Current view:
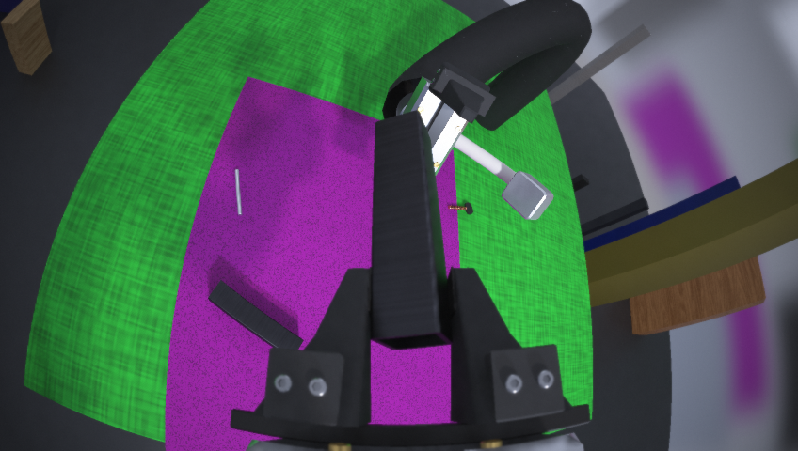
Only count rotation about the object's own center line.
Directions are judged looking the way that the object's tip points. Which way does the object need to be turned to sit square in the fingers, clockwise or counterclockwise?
clockwise
